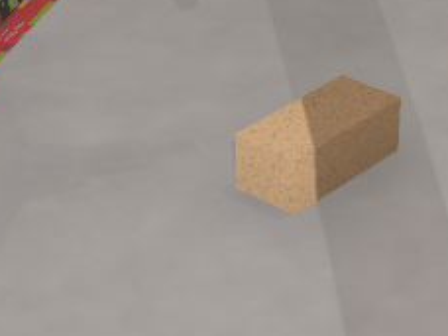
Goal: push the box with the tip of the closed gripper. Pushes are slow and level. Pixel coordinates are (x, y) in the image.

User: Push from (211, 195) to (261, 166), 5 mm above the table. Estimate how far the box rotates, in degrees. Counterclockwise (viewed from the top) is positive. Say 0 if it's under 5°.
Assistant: -17
